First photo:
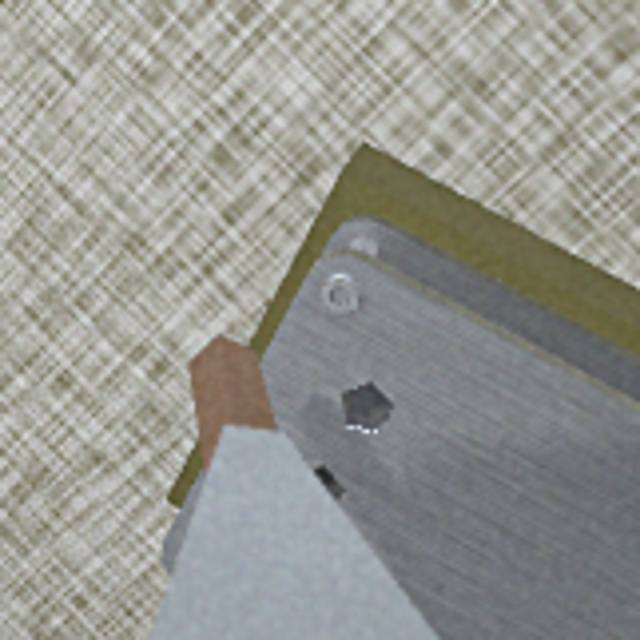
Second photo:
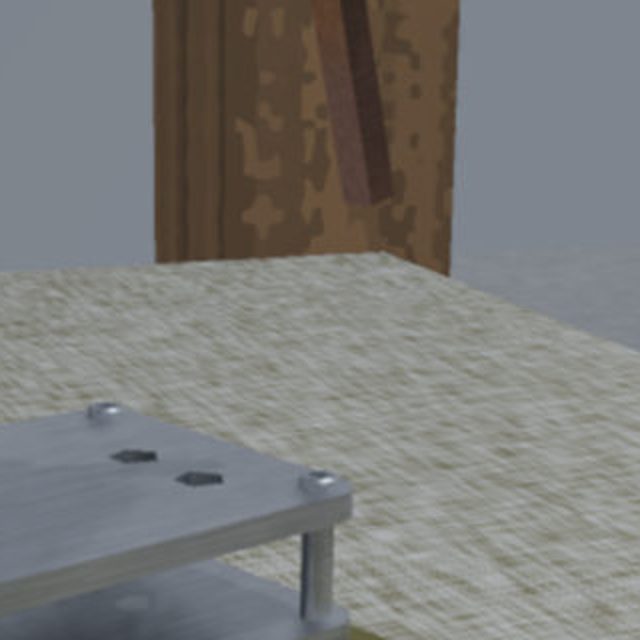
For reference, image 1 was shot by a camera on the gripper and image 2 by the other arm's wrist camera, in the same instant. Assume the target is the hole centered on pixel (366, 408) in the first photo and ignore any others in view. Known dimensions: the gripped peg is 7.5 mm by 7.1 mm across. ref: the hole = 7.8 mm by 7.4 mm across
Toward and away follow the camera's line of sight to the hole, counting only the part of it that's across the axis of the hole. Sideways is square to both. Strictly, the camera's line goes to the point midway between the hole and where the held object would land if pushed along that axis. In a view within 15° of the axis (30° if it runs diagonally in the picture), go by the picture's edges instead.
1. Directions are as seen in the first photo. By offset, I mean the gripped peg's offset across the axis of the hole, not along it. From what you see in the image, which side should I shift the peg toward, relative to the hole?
The right
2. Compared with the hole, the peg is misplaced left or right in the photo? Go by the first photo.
Left
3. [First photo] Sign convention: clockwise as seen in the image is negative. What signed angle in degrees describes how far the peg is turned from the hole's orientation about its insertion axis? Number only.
16
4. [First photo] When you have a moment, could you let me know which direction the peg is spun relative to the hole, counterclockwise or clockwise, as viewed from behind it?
Counterclockwise
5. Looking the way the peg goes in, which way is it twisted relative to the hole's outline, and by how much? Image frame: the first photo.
Counterclockwise, 16°
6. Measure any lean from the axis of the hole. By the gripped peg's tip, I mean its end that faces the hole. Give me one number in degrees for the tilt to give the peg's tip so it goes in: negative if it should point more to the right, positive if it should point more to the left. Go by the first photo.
-19°
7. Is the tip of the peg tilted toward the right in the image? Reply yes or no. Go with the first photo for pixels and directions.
no
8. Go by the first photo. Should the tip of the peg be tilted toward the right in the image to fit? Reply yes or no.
yes
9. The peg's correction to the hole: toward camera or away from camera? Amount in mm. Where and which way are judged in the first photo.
Away from camera, 16.1 mm.
